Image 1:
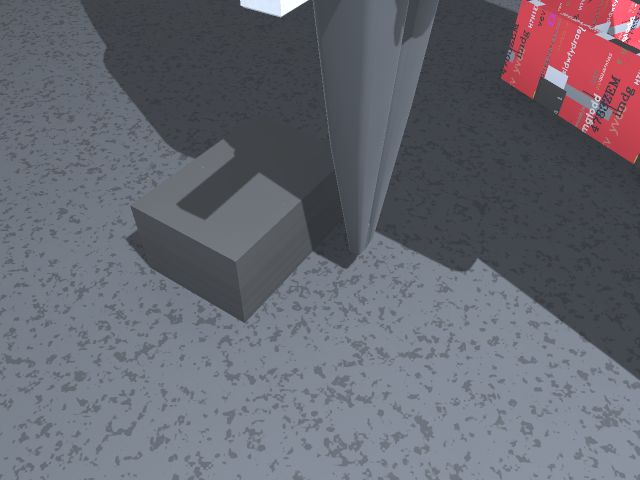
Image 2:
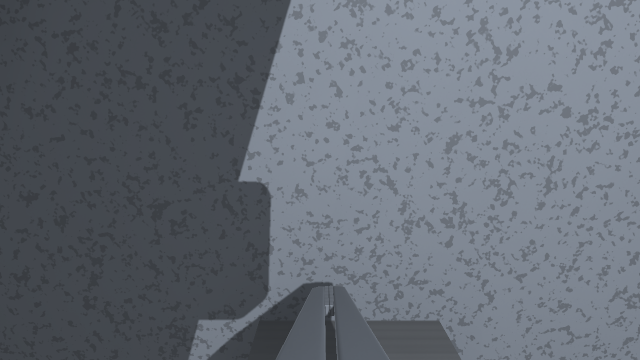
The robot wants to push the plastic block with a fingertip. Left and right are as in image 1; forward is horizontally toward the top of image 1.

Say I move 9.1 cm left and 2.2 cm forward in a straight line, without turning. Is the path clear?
No.
